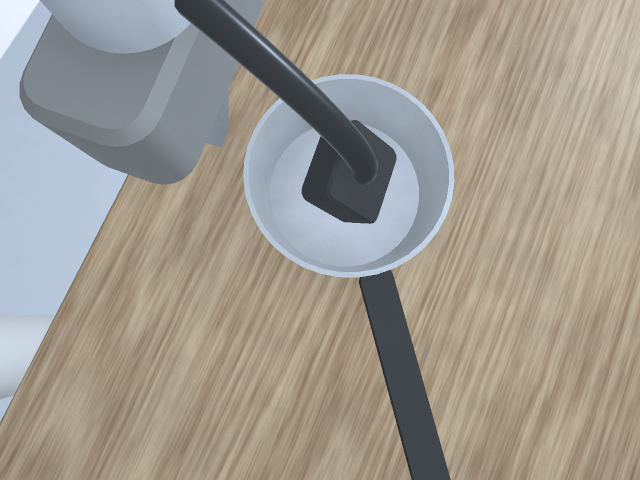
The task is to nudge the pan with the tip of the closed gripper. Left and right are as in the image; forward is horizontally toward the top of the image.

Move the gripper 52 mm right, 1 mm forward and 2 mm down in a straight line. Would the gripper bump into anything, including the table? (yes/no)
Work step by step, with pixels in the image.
Path of the gripper's tip: (220, 137) to (290, 136)
Height above the table: 34 mm to 32 mm
After 24 mm, a finger hits the pan at (248, 144).
Answer: yes
